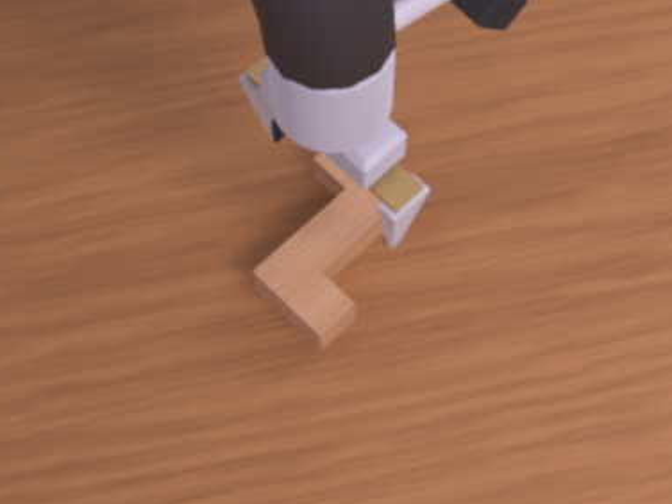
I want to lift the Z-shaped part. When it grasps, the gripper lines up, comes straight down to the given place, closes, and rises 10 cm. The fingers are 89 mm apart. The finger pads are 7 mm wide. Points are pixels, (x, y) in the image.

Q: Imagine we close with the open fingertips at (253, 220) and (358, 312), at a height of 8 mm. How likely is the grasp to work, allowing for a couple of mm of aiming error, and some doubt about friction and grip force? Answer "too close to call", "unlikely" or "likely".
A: too close to call
